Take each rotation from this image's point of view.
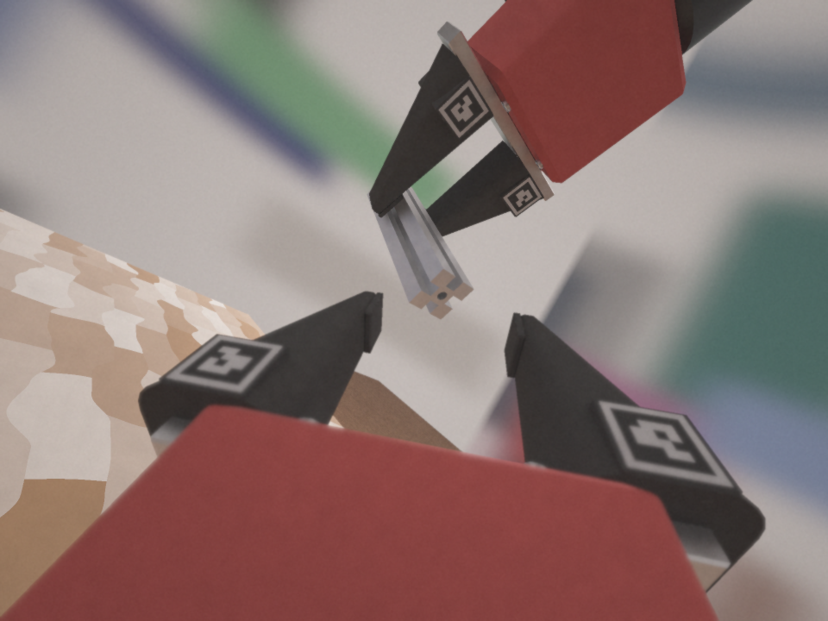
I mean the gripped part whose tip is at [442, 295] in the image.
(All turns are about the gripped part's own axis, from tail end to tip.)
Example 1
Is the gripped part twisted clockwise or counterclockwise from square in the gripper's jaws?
Counterclockwise
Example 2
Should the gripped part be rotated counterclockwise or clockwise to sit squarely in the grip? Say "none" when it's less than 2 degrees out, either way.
Clockwise
